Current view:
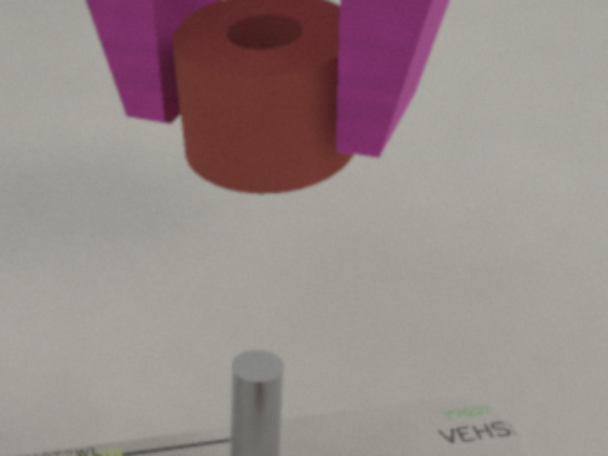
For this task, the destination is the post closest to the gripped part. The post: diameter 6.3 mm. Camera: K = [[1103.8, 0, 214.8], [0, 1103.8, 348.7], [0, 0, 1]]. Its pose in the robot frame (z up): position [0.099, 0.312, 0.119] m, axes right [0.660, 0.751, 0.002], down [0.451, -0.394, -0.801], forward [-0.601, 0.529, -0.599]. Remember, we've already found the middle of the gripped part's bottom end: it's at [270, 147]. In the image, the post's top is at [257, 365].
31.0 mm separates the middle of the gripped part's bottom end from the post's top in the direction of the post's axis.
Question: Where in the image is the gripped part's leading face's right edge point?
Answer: [356, 144]
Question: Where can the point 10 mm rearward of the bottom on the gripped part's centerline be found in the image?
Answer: [265, 55]
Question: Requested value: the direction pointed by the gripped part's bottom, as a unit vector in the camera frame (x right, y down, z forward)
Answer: [0.08, 0.74, 0.66]
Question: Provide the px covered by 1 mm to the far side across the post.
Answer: 5.1
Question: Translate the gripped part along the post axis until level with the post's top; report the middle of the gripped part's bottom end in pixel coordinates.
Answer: [261, 388]
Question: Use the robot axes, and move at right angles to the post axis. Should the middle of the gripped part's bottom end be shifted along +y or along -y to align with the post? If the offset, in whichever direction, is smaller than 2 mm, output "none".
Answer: +y
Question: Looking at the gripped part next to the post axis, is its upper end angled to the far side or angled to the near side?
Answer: near side
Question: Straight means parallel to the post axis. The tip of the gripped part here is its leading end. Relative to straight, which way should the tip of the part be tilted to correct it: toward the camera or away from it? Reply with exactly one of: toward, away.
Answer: toward
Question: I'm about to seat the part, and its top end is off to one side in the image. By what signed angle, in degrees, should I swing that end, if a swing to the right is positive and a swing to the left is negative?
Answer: 4°
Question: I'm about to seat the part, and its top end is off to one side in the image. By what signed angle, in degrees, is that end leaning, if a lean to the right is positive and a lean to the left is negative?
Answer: -4°
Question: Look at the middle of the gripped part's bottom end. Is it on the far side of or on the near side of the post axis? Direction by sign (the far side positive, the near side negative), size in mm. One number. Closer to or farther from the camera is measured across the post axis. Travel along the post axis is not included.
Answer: -4.4
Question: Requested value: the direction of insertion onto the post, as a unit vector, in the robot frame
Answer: [0.00, 0.00, -1.00]
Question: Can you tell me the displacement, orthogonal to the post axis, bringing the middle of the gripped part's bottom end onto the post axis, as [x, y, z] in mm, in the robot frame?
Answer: [-3.5, 2.6, 0.0]
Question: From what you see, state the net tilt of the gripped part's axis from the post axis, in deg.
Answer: 7 degrees
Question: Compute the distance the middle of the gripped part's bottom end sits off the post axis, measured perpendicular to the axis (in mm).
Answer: 4.4 mm
